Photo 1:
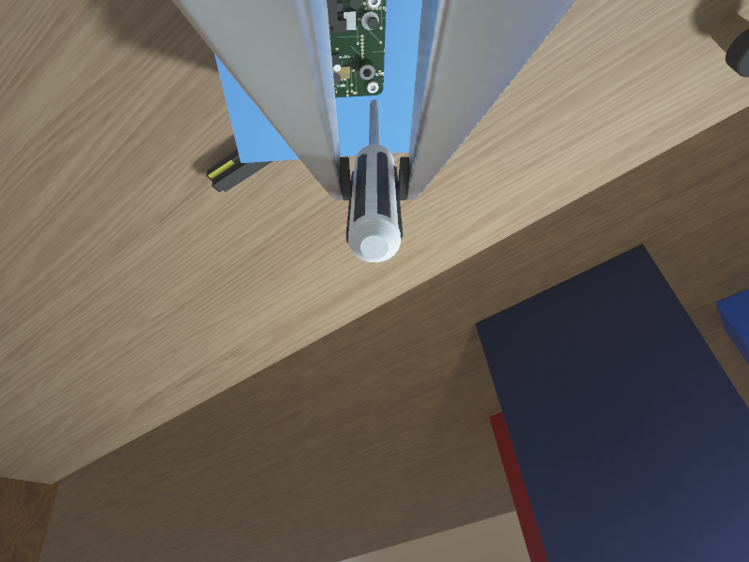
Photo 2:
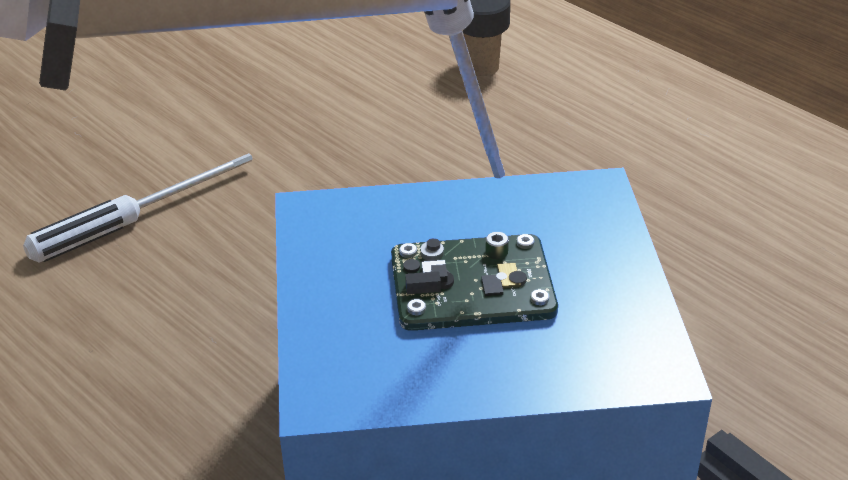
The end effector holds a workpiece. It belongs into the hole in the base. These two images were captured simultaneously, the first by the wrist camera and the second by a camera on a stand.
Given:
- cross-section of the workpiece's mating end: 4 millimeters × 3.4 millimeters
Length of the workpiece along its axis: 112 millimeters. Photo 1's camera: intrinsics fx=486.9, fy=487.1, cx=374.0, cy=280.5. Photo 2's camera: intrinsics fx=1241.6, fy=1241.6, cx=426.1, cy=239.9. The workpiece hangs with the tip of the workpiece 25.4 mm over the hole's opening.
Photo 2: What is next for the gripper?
Swing the workpiece's back end 13° to the right and 10° further from the camera, pivoting on its leading end. Then guide it straight in.
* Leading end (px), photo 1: (374, 103)
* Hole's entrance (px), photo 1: (367, 72)
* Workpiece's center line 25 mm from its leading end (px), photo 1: (374, 123)
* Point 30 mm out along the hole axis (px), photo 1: (375, 109)
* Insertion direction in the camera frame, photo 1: [-0.13, -0.78, 0.62]
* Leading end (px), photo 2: (499, 174)
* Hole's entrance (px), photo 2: (497, 238)
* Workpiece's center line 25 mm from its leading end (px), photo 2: (481, 117)
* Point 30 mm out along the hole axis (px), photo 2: (499, 162)
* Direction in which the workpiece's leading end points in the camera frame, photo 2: [0.25, 0.64, 0.73]
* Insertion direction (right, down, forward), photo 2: [0.01, 0.77, 0.64]
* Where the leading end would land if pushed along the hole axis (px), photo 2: (497, 238)
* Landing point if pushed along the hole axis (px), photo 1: (367, 73)
